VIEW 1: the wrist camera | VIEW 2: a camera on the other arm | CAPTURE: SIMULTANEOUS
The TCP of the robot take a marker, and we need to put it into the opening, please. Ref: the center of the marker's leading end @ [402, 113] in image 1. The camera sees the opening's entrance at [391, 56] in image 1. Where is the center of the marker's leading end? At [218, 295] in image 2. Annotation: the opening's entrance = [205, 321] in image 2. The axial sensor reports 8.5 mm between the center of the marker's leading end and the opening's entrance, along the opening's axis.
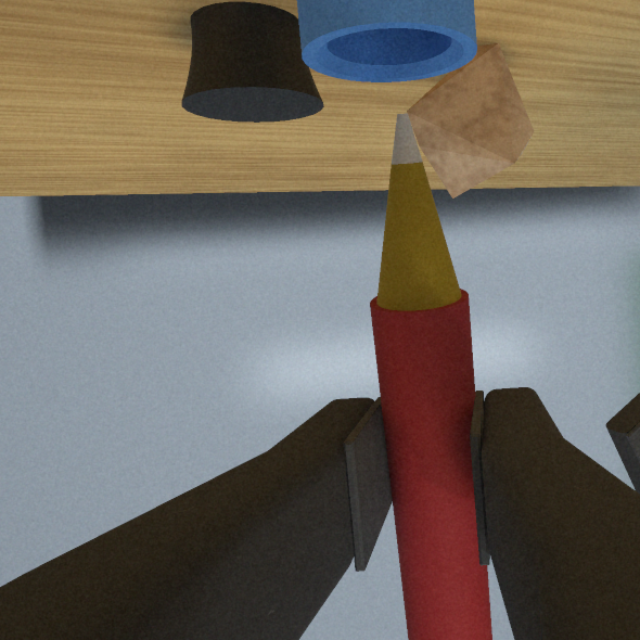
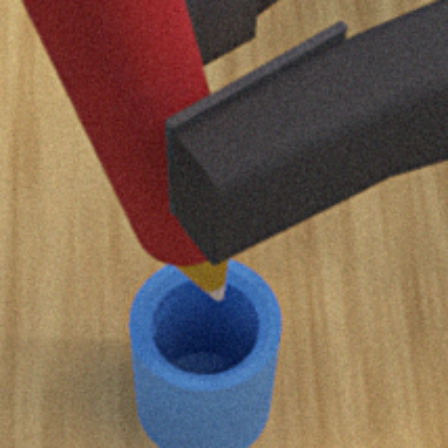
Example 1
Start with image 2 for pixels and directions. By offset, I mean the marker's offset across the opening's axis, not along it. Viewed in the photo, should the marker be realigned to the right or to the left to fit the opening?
Left
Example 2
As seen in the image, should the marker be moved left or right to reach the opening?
Left
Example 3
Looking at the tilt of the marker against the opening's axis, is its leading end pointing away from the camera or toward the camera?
away
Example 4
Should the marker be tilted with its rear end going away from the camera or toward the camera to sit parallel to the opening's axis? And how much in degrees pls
away, 6 deg
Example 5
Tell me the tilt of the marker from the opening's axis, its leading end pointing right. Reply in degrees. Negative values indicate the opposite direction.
10
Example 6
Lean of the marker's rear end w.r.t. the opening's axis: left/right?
left
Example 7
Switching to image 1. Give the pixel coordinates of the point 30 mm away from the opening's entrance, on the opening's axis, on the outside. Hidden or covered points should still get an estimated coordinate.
[408, 266]
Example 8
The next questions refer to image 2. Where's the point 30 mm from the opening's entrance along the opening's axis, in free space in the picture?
[207, 218]
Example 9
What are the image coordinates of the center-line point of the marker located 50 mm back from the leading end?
[152, 124]
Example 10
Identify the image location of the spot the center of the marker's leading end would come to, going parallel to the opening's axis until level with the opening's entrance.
[217, 322]
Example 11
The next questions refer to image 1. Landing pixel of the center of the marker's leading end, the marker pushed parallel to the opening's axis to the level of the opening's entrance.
[397, 52]
